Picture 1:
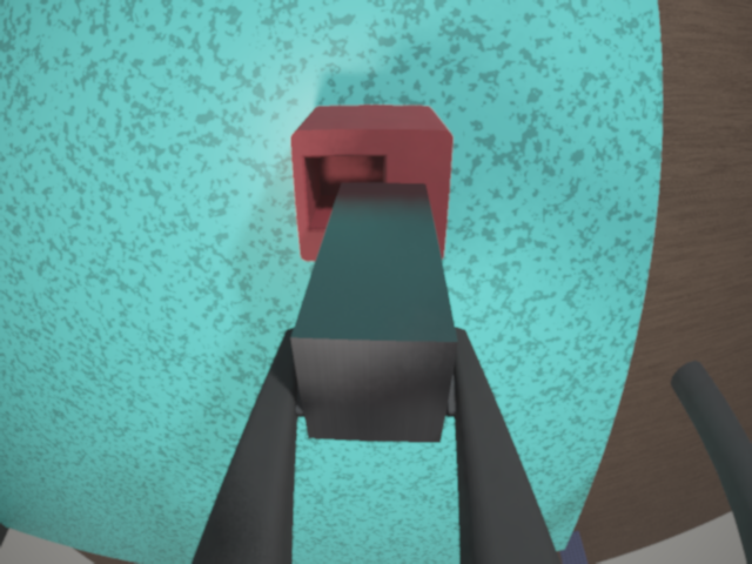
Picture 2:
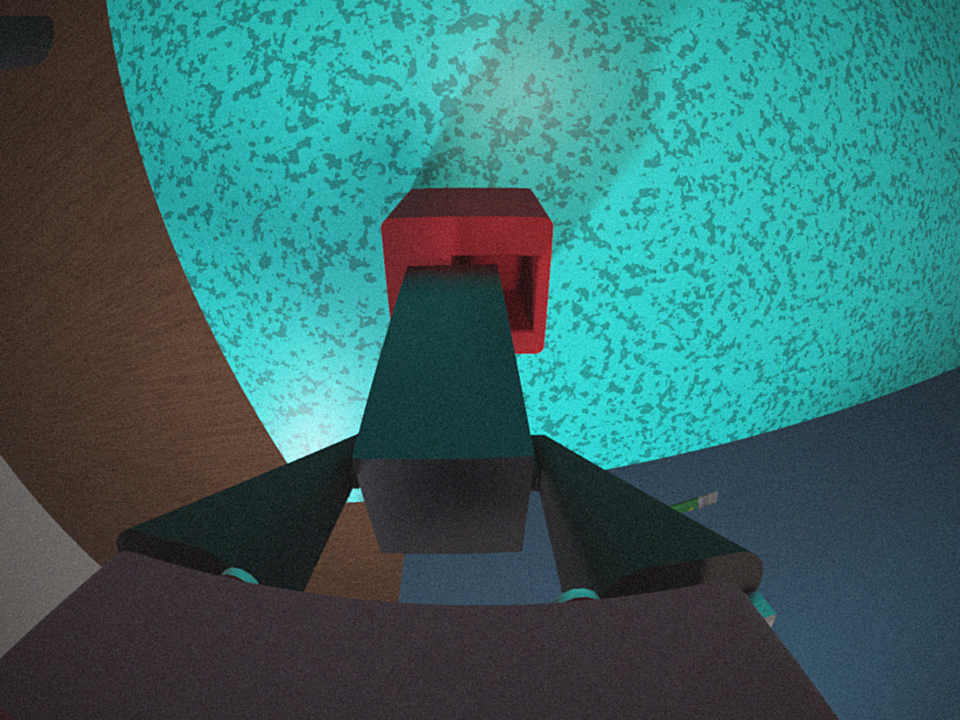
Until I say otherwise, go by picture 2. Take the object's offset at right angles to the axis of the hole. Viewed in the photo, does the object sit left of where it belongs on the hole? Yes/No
Yes
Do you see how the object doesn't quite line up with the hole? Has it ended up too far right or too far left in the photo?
It's ended up too far left.
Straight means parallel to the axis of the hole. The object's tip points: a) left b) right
a
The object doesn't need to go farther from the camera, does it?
Yes, it does.
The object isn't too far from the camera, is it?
No, it isn't.
